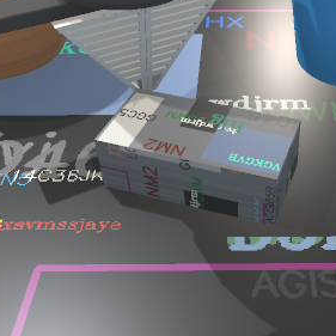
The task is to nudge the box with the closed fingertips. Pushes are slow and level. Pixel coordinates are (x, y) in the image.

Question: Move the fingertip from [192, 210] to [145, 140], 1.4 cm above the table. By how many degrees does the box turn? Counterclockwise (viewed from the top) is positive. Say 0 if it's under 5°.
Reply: -26
